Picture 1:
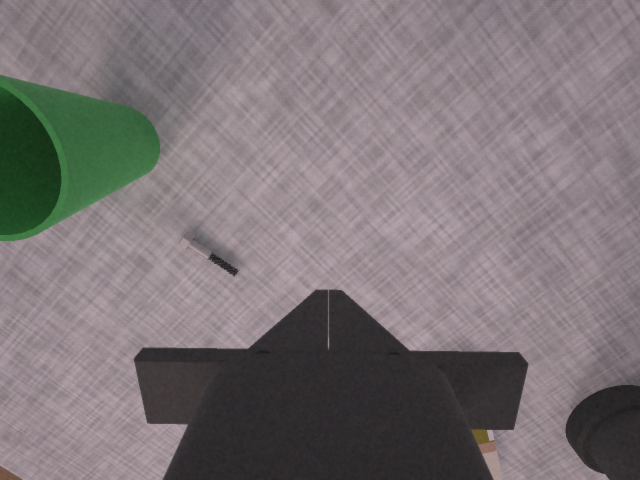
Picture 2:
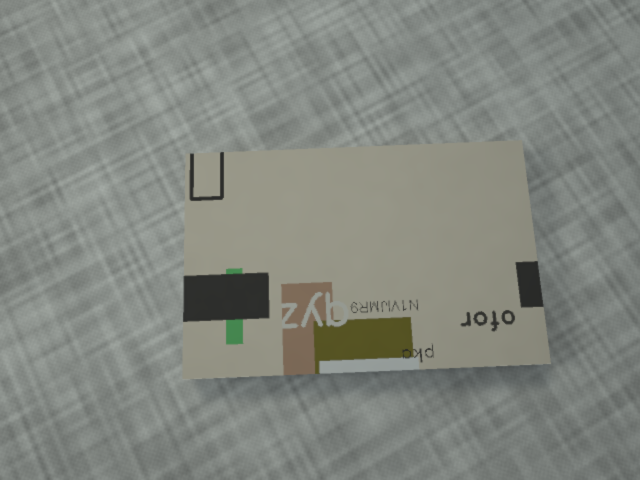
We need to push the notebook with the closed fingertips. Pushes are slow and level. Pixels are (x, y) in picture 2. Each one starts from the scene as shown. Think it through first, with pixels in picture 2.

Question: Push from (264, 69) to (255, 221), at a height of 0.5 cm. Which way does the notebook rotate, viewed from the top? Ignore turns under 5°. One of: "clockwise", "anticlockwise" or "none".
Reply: Center of mass: (358, 256)
Looking along the push, its line passes 4.4 cm right of the center of mass.
Pushing on the right turns it counterclockwise.
Answer: anticlockwise

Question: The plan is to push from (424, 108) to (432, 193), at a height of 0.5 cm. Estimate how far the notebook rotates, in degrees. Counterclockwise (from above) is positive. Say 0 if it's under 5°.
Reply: Center of mass: (358, 256)
Looking along the push, its line passes 3.3 cm left of the center of mass.
Pushing on the left turns it clockwise.
Answer: -14

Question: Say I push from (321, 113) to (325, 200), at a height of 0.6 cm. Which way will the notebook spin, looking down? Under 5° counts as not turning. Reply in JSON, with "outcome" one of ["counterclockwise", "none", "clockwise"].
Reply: Center of mass: (358, 256)
Looking along the push, its line passes 1.3 cm right of the center of mass.
Pushing on the right turns it counterclockwise.
Answer: {"outcome": "counterclockwise"}

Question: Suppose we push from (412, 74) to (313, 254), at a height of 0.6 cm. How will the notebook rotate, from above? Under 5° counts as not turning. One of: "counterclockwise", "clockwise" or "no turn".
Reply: Center of mass: (358, 256)
Looking along the push, its line passes 1.7 cm right of the center of mass.
Pushing on the right turns it counterclockwise.
Answer: counterclockwise

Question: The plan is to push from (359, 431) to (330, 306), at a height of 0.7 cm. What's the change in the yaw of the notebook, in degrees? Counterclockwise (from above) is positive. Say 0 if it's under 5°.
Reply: Center of mass: (358, 256)
Looking along the push, its line passes 1.6 cm left of the center of mass.
Pushing on the left turns it clockwise.
Answer: -13

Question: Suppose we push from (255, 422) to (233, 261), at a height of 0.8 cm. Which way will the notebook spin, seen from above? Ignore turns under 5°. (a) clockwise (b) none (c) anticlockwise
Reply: Center of mass: (358, 256)
Looking along the push, its line passes 5.2 cm left of the center of mass.
Pushing on the left turns it clockwise.
Answer: a

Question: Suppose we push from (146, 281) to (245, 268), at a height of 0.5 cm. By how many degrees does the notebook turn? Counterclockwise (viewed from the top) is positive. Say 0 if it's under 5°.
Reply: Center of mass: (358, 256)
Looking along the push, its line passes 0.1 cm left of the center of mass.
That leaves almost no lever to turn it.
Answer: 0

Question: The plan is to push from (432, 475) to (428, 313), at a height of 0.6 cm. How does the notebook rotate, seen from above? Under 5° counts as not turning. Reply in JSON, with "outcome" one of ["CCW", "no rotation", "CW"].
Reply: Center of mass: (358, 256)
Looking along the push, its line passes 2.8 cm right of the center of mass.
Pushing on the right turns it counterclockwise.
Answer: {"outcome": "CCW"}
